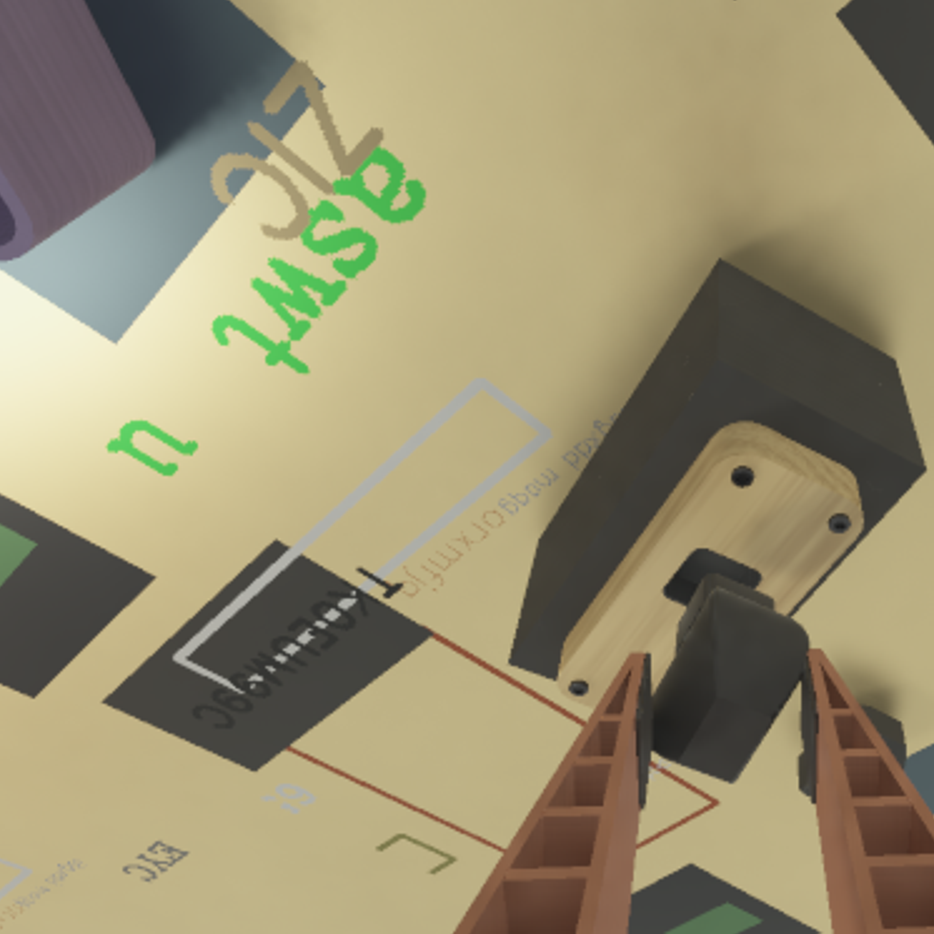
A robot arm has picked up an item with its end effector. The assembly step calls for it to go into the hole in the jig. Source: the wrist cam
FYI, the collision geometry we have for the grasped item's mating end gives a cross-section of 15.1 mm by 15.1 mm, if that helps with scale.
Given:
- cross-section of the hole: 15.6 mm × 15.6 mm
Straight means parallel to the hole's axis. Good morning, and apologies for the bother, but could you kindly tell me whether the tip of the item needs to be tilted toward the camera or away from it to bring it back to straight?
Toward
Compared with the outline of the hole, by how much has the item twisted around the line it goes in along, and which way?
Anticlockwise, 5°.
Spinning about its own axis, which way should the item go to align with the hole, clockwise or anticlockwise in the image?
It should go clockwise.
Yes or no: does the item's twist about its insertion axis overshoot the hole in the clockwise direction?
No
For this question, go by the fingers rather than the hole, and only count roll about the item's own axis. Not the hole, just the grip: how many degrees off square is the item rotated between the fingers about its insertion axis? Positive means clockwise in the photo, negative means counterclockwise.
27°
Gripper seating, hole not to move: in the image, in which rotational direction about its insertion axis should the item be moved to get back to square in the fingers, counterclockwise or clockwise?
Counterclockwise
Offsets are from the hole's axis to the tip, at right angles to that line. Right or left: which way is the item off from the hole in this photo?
It's off to the right.
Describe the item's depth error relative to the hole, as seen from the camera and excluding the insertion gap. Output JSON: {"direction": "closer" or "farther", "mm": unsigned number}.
{"direction": "closer", "mm": 4}
